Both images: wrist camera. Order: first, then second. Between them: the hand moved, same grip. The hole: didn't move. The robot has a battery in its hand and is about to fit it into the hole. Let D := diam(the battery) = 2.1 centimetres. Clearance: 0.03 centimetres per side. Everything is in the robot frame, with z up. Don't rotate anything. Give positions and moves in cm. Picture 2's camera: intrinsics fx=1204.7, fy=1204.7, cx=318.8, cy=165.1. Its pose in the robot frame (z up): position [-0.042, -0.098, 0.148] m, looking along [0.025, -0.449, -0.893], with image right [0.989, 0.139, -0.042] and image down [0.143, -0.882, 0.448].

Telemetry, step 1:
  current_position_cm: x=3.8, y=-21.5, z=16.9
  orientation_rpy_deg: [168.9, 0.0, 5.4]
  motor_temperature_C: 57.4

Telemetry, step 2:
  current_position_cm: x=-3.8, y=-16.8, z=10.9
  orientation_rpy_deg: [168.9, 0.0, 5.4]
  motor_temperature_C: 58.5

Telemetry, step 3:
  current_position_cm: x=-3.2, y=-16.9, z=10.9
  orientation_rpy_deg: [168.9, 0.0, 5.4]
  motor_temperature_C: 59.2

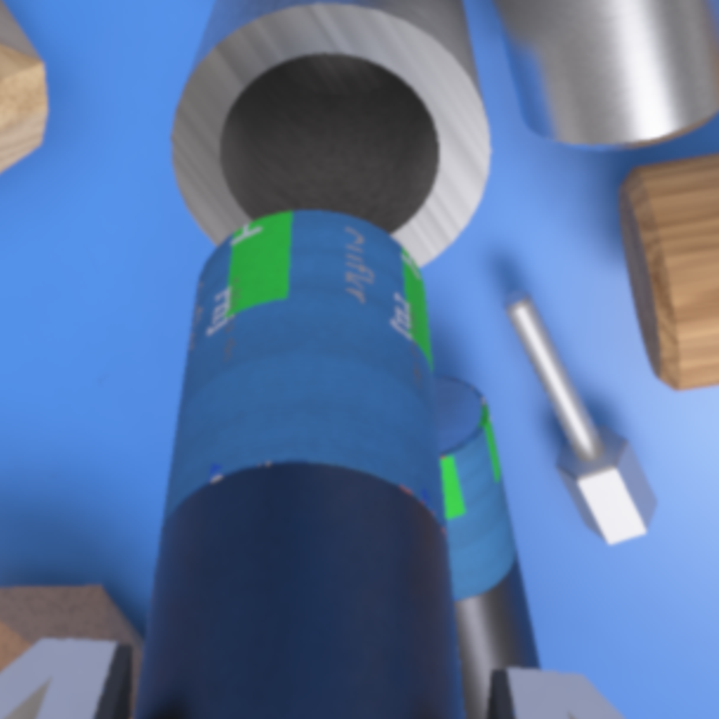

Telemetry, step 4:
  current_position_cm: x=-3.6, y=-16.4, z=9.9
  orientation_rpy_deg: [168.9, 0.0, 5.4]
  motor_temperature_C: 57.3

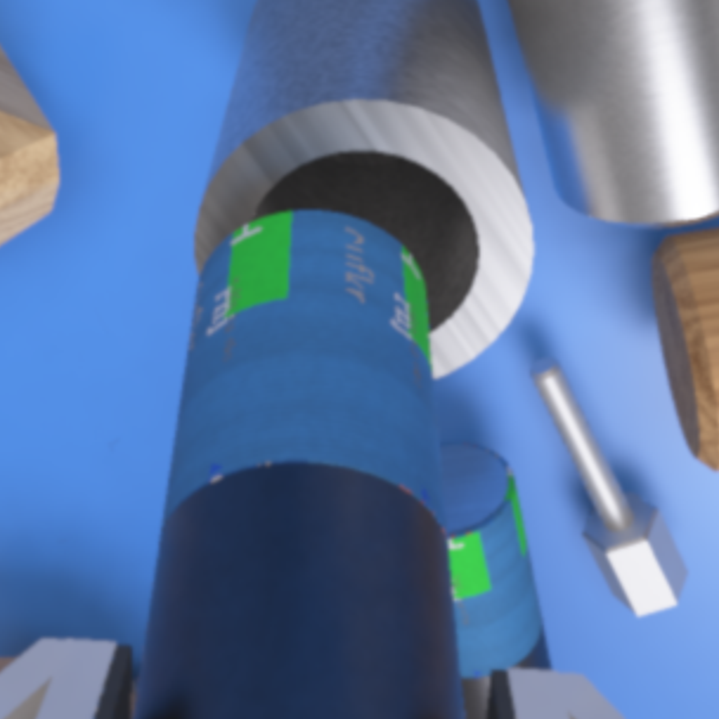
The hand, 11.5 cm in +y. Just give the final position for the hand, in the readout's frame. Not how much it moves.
x=-3.6, y=-4.9, z=9.9
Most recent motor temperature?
57.3 C
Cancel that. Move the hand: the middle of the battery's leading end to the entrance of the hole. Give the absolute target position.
x=-3.2, y=-16.0, z=9.6
